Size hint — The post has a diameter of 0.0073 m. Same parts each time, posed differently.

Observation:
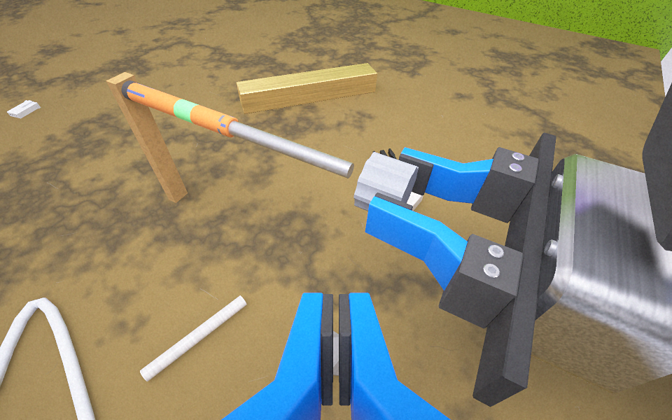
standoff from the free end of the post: 8 mm

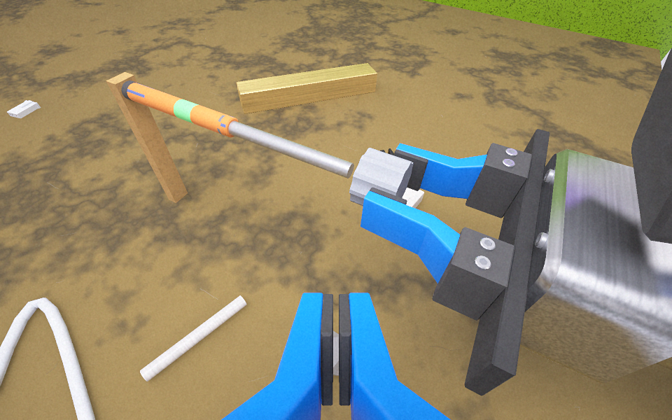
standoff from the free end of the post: 6 mm

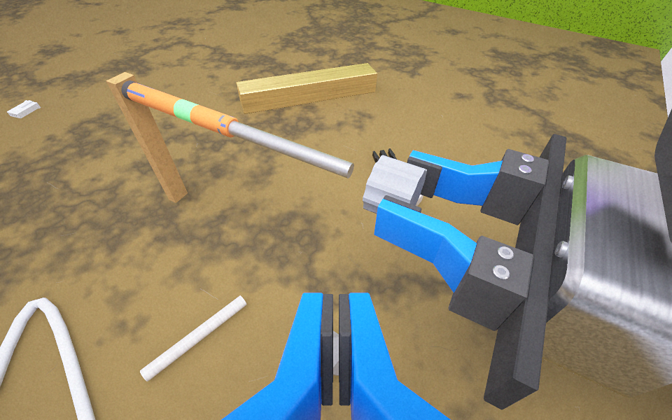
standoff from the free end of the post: 12 mm

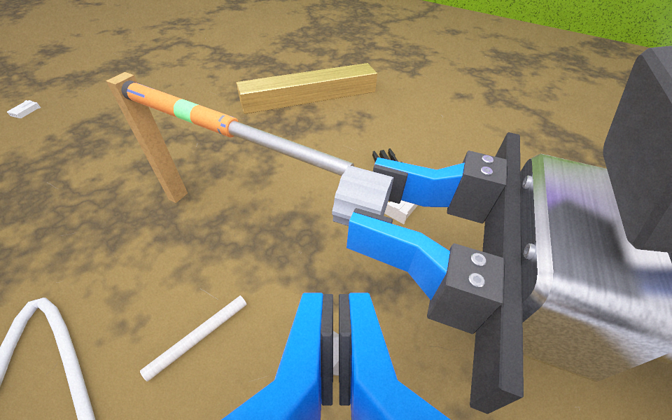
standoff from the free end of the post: 2 mm

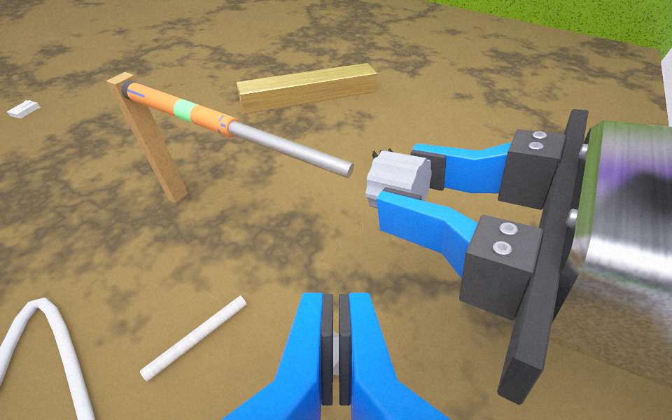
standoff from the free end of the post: 14 mm
